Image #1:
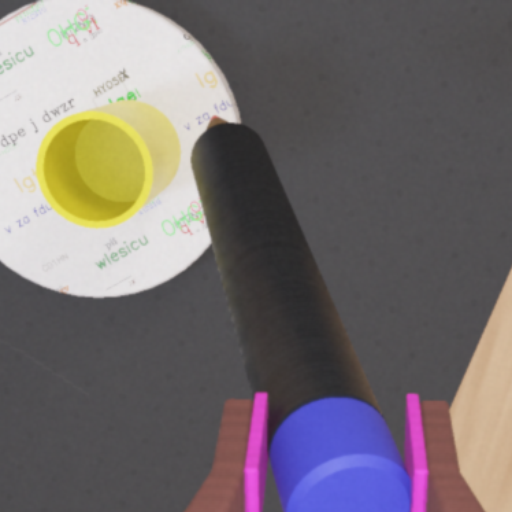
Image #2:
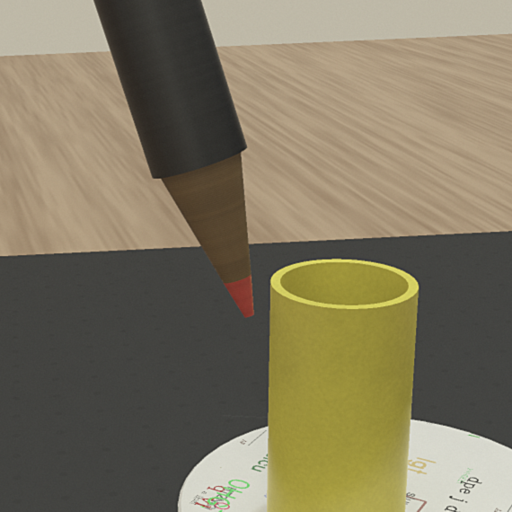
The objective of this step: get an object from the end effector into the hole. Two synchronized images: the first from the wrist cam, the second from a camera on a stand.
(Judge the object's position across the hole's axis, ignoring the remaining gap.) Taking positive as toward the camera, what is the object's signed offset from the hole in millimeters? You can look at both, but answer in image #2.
+25.5 mm
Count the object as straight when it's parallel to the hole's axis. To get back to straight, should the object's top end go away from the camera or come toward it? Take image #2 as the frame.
Toward
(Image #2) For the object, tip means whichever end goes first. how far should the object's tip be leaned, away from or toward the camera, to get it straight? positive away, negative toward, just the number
+5°
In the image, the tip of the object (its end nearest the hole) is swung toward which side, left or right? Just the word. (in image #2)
right
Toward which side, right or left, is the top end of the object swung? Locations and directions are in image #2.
left
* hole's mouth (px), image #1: (94, 170)
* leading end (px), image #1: (214, 118)
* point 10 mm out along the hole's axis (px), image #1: (84, 175)
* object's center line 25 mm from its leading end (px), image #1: (228, 158)
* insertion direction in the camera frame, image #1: [-0.02, -0.27, 0.96]
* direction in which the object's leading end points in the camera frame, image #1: [-0.22, -0.50, 0.84]
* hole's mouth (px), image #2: (343, 282)
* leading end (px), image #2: (249, 315)
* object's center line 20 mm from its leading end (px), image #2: (210, 196)
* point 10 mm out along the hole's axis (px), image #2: (346, 228)
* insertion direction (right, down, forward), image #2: [0.01, 0.95, 0.31]
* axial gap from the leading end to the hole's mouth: 3.1 mm
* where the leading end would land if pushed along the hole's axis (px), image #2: (248, 333)
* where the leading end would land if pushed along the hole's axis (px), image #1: (216, 117)
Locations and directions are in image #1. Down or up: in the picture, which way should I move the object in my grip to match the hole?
down
